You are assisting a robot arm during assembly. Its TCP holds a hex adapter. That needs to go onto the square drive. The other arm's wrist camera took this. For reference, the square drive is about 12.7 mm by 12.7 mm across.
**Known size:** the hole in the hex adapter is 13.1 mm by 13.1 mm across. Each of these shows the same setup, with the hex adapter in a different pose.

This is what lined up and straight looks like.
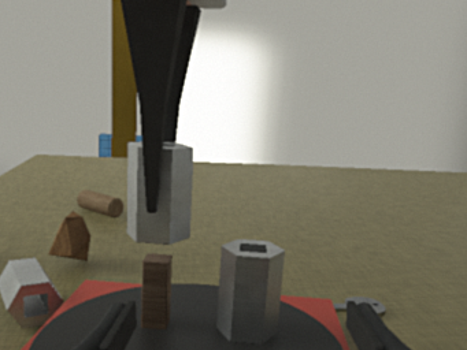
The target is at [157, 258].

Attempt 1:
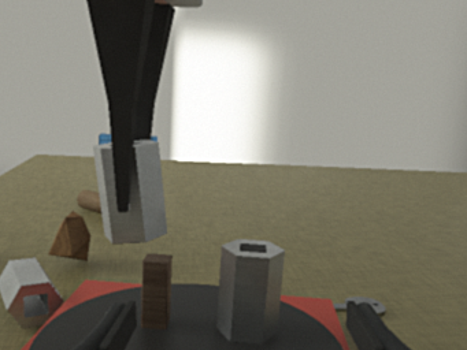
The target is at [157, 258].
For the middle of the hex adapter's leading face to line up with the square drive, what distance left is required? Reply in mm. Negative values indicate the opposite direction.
-10.7
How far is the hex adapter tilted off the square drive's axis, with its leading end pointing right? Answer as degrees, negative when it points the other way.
7
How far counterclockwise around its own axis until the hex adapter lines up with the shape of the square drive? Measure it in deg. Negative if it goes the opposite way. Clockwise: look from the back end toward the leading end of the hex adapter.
0
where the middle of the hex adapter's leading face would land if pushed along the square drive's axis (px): [135, 257]
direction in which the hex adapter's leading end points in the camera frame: [0.06, 0.96, 0.26]

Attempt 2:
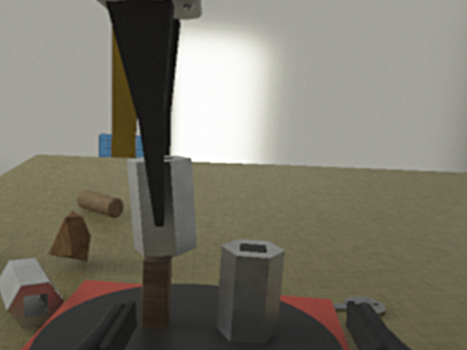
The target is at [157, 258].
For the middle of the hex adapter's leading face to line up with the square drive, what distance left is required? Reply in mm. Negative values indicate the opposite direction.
3.7
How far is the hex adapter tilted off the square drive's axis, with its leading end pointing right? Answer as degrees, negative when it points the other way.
6
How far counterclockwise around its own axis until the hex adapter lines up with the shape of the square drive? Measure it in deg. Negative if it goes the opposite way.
0
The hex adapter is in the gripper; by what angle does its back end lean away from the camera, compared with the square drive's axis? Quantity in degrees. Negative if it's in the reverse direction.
2
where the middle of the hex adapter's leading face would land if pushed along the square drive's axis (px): [165, 258]
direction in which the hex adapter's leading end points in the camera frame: [0.04, 0.97, 0.22]

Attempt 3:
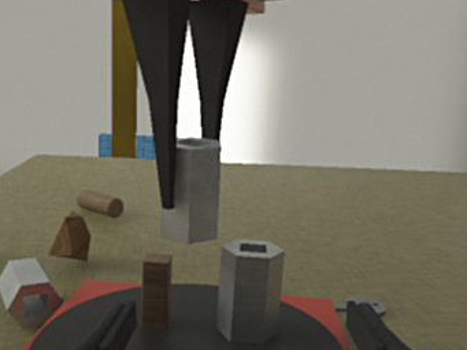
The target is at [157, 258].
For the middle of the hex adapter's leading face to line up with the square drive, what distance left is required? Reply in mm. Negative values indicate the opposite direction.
15.0
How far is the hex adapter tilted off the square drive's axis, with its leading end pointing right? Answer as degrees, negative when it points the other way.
1
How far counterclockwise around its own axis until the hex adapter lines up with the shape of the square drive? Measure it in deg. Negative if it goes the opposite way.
24
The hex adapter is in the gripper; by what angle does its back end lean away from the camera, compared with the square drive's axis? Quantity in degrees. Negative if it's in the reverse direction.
-5
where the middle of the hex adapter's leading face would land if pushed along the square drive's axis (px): [188, 259]
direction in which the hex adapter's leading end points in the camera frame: [-0.06, 0.94, 0.34]

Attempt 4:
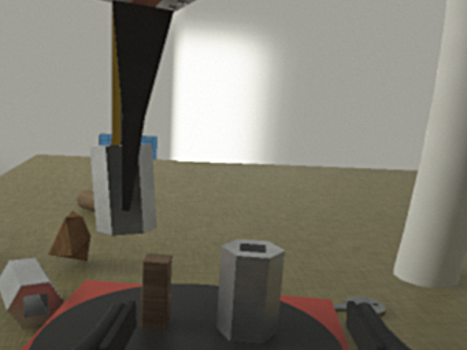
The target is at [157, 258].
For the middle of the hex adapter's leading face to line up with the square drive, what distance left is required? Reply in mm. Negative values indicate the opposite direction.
-15.5
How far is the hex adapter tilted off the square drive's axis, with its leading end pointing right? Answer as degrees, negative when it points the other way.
5
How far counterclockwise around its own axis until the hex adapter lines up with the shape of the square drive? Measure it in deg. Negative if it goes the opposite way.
-16
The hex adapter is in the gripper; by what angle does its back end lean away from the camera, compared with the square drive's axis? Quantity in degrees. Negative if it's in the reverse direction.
6
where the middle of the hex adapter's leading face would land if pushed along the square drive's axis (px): [127, 244]
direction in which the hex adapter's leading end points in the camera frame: [0.03, 0.98, 0.17]

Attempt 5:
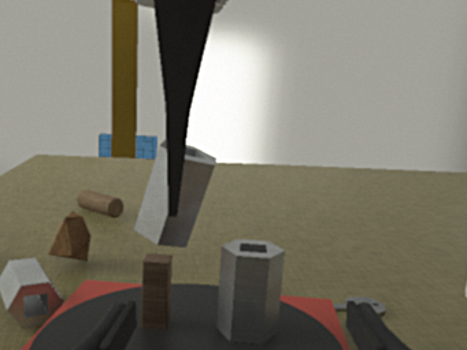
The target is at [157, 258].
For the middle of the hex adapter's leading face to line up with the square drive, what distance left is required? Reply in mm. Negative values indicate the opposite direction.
2.1
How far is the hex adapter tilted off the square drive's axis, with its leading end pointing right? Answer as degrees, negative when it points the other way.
-15
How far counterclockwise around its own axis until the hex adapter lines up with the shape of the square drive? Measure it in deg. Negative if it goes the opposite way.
-32
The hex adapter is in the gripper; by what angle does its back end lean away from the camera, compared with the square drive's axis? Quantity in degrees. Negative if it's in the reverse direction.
-8
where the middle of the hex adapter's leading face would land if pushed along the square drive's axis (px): [162, 253]
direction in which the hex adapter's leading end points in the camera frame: [-0.33, 0.88, 0.33]

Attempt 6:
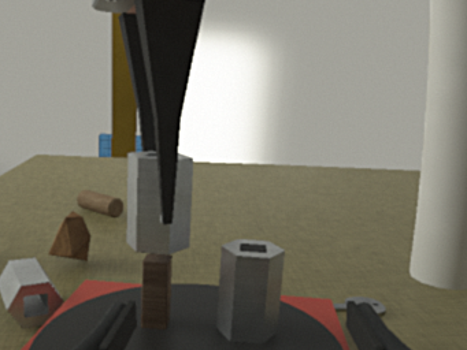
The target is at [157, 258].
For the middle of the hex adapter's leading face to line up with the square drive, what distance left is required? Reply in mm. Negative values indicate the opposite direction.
0.0
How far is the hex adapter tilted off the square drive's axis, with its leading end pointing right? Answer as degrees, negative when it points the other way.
0
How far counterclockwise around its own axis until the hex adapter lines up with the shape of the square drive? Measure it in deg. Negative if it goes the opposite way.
0
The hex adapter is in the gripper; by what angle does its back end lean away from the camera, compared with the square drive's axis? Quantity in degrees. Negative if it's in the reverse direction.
0
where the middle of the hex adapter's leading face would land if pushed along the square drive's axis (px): [157, 258]
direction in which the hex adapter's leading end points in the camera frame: [-0.07, 0.97, 0.25]
